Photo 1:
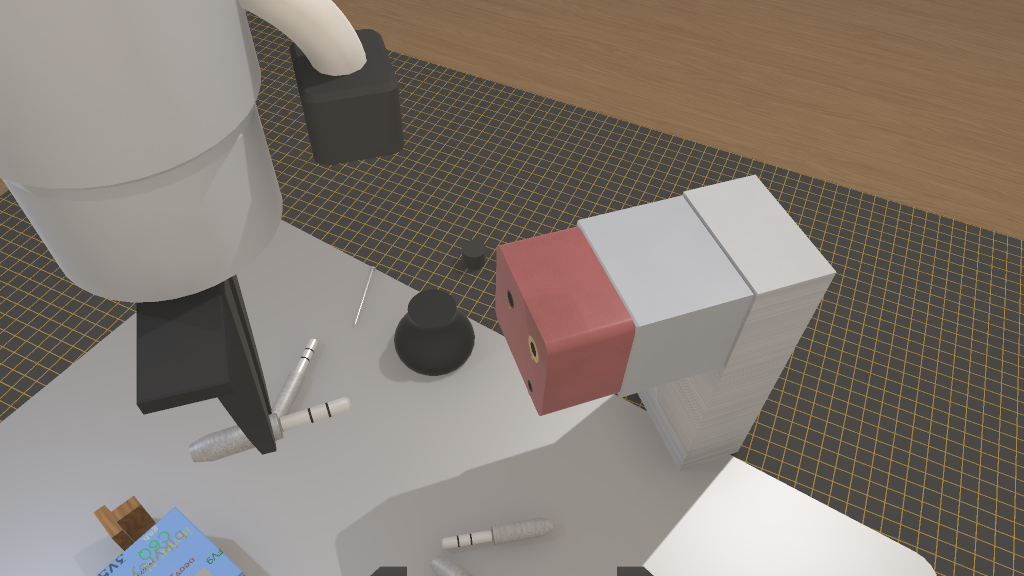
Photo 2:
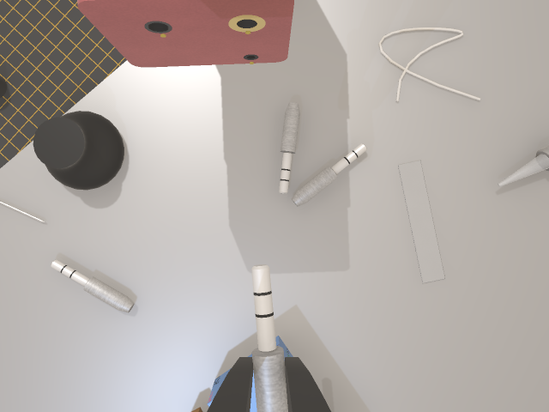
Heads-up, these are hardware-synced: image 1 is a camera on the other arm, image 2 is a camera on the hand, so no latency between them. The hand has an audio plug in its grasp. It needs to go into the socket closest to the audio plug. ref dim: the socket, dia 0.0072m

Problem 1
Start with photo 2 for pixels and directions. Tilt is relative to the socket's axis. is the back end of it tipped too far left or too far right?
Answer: right
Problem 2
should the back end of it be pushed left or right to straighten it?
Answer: left
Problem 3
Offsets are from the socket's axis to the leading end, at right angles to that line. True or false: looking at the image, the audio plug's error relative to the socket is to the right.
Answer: True
